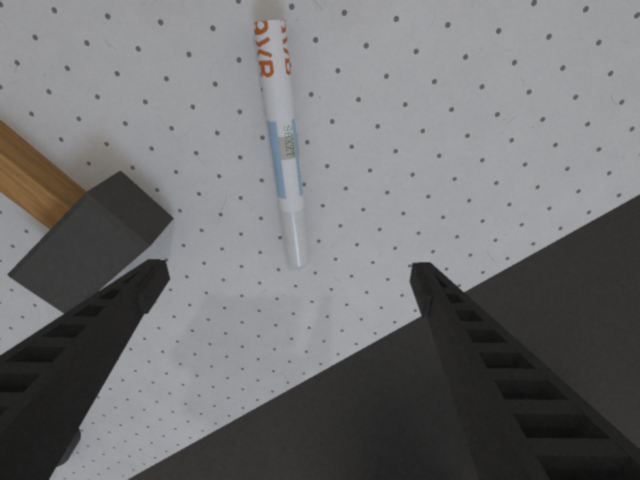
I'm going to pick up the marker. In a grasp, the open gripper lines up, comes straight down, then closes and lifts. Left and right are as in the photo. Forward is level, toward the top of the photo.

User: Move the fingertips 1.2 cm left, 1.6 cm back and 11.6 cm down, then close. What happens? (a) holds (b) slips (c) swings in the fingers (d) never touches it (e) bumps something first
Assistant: a
